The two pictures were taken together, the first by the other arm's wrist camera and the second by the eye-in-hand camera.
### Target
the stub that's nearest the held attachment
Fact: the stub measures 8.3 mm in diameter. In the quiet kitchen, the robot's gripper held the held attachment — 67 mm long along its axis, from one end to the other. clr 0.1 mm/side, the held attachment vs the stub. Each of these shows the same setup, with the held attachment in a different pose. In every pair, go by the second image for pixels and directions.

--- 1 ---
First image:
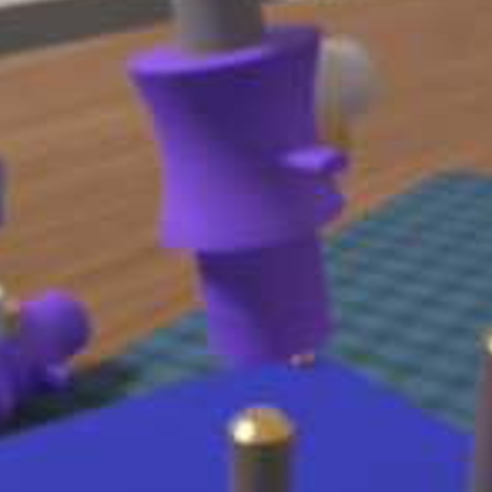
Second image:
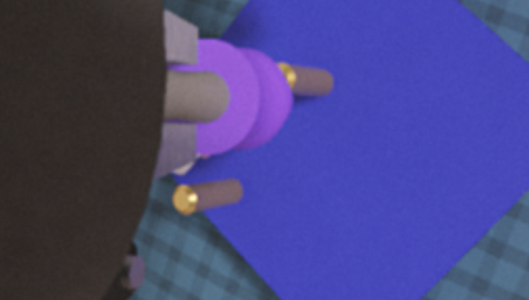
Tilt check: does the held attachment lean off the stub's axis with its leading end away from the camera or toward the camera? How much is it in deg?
Away, 10°
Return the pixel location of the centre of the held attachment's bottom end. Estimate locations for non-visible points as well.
(262, 100)
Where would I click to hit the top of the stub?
(278, 78)

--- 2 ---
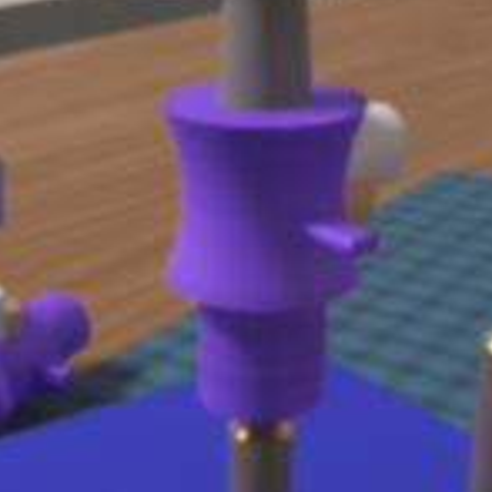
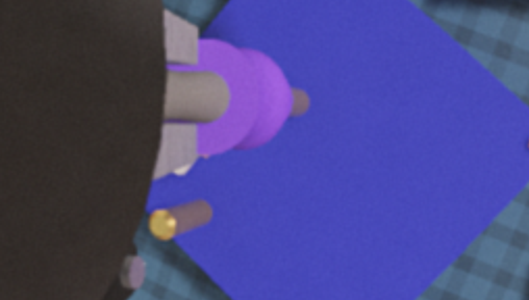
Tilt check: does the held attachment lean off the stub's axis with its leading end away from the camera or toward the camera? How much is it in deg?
0°
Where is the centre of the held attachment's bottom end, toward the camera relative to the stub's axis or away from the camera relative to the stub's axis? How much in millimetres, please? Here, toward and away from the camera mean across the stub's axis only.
0.0 mm
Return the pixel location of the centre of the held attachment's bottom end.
(262, 100)
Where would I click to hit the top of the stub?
(266, 100)
